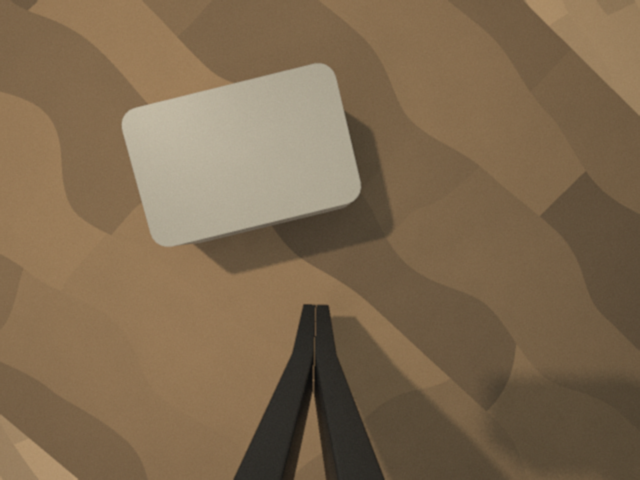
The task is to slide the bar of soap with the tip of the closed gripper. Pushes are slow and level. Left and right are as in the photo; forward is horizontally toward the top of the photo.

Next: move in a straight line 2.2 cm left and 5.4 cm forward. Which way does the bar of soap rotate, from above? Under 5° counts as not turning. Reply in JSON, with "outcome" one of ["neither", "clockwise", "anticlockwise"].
{"outcome": "neither"}

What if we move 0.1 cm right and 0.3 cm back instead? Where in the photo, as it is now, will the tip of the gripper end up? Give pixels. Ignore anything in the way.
[317, 329]
